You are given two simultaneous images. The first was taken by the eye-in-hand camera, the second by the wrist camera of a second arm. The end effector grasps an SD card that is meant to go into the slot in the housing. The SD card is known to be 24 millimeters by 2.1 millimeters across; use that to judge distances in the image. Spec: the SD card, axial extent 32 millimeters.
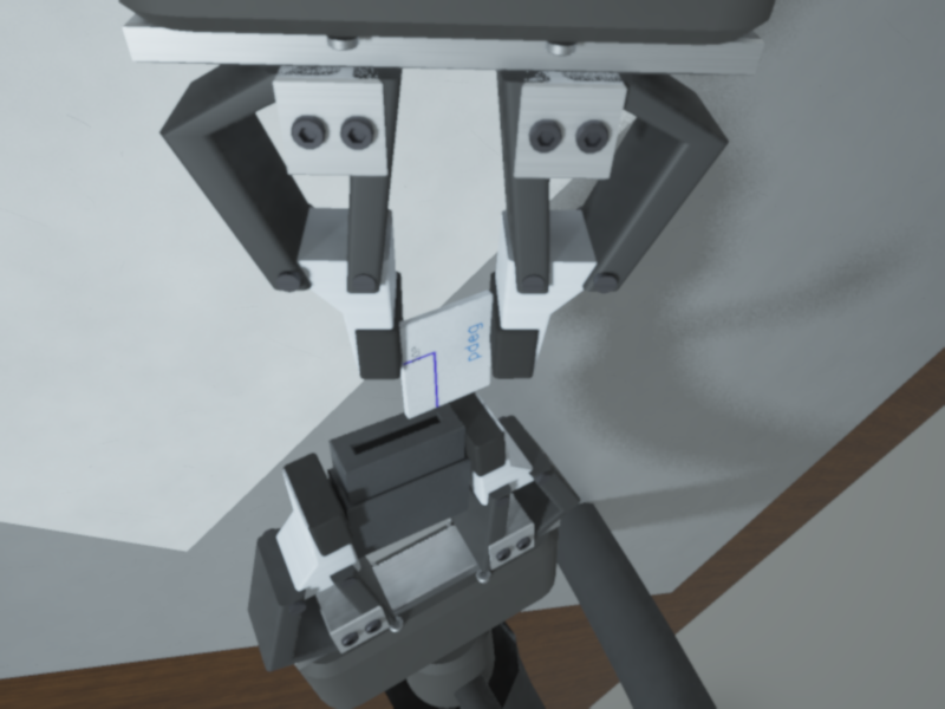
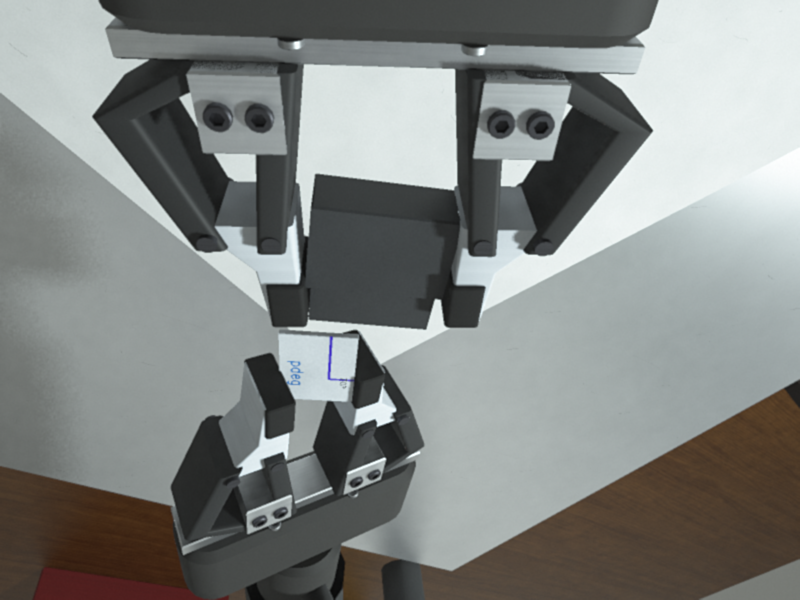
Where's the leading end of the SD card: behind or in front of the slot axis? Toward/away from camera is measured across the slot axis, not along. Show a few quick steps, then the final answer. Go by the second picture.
The second picture: leading end at (319, 333), slot at (368, 310)
The first picture: leading end at (448, 398), slot at (397, 433)
Let g be the gap along the axis, d the offset away from the second picture's camera, and s the offset to the right in the second picture
s ≈ -13.7 mm
In the second picture it looks 9.5 mm out along the axis: 0.72 g - 0.7 d - 0.04 s = 9.5
In the first picture it looks 8.0 mm out along the axis: 0.63 g + 0.7 d - 0.33 s = 8.0
Solving: g = 9.2 mm, d = -3.3 mm
Answer: in front
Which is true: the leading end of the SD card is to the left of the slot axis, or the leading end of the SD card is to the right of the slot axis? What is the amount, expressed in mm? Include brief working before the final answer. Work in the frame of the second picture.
Leading end at (319, 333), slot at (368, 310)
Gap along the axis ≈ 9.2 mm
Pushed straight in, it lands at (321, 312)
Its miss has a component of 46.3 px to the left
Scale that way ≈ 3.39 px/mm
Offset = 46.3 / 3.39 = 13.7 mm
Answer: 13.7 mm left
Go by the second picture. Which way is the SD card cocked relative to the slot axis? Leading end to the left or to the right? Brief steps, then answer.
Leading end at (319, 333)
30 mm back along its center line: (316, 394)
If it were straight, that would be at (313, 393)
The difference has a component of 3.6 px to the right
At about 2.96 px/mm, that's 3.6 / 2.96 = 1.2 mm
Its tail end leans asin(1.2 / 30) = 2° that way, so its leading end points to the left
Answer: left
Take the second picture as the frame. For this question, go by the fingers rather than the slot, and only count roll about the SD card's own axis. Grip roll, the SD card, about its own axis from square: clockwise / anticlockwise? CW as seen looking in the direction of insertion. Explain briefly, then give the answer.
Across its leading end, its midline runs from (278, 331) to (358, 336)
Square in the fingers, that would run from (281, 344) to (354, 323)
So it's rolled about 27° anticlockwise
Answer: anticlockwise
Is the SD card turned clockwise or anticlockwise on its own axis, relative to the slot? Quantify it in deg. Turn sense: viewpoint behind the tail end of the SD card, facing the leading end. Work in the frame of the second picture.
1° anticlockwise
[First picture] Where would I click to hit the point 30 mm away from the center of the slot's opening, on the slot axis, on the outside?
(392, 352)
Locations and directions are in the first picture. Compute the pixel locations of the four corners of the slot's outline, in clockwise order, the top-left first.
(352, 445), (436, 414), (440, 420), (356, 453)
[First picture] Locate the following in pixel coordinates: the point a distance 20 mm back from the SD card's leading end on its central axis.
(446, 345)
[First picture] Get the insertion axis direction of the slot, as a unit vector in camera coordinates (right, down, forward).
[-0.04, 0.72, 0.70]
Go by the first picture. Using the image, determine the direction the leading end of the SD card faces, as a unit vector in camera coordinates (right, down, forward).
[-0.01, 0.70, 0.71]
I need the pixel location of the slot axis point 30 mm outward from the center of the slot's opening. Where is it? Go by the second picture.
(356, 373)
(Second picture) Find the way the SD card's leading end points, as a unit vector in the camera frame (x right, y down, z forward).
[0.12, -0.73, -0.68]
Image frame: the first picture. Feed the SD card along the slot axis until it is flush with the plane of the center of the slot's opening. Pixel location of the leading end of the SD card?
(447, 421)
